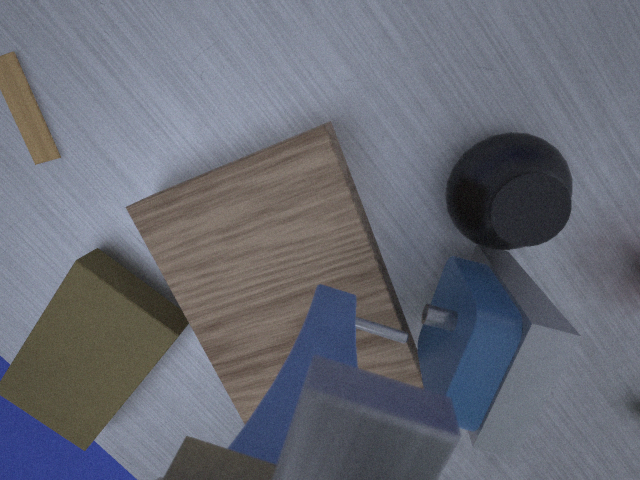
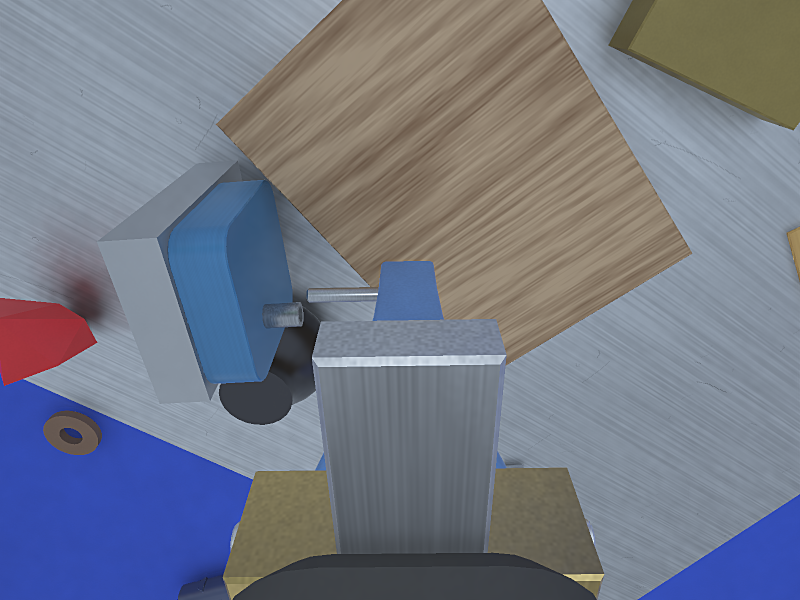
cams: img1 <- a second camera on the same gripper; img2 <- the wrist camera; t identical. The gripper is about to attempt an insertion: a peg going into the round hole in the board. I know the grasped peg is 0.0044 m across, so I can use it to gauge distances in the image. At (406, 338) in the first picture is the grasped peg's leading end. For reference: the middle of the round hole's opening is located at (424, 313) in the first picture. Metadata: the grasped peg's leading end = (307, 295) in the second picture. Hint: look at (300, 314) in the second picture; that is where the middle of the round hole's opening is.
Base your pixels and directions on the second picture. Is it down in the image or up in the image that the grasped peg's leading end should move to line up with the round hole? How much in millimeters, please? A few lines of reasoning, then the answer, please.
Tip at (307, 295), round hole at (300, 314)
Gap along the axis ≈ 4.6 mm
Pushed straight in, it lands at (292, 296)
Its miss has a component of 18.4 px up in the image
Scale that way ≈ 3.17 px/mm
Offset = 18.4 / 3.17 = 5.8 mm
So: down, 5.8 mm

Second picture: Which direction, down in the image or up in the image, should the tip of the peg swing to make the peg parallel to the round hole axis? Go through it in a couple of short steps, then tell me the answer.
Tip at (307, 295)
20 mm back along its center line: (372, 294)
If it were straight, that would be at (372, 291)
The difference has a component of 2.8 px down in the image
At about 3.27 px/mm, that's 2.8 / 3.27 = 0.9 mm
Its rear end leans asin(0.9 / 20) = 3° that way, so its tip points up in the image
So: down

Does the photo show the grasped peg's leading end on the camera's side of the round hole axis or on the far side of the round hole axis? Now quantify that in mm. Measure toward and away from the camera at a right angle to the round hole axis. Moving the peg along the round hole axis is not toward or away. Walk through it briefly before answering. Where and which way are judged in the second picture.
The second picture: tip at (307, 295), round hole at (300, 314)
The first picture: tip at (406, 338), round hole at (424, 313)
Let g be the gap along the axis, d the offset away from the second picture's camera, and s the offset downward in the second picture
s ≈ -5.8 mm
In the second picture it looks 2.4 mm out along the axis: 0.97 g + 0.23 d = 2.4
In the first picture it looks 10.8 mm across the axis (down is positive): -0.83 d - 0.55 s = 10.8
Solving: g = 4.6 mm, d = -9.2 mm
So: camera's side, 9.2 mm

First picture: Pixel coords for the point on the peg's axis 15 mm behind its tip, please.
(369, 326)

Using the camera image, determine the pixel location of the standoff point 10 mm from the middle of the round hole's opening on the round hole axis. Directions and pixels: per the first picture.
(399, 307)

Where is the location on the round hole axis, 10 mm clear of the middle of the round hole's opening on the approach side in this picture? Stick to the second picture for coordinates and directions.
(331, 312)

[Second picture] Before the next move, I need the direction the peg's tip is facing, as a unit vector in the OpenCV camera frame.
[-1.00, 0.02, 0.02]

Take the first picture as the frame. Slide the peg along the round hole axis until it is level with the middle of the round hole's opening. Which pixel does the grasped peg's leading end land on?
(418, 341)

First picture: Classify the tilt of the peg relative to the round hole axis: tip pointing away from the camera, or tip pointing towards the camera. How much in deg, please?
away, 1°
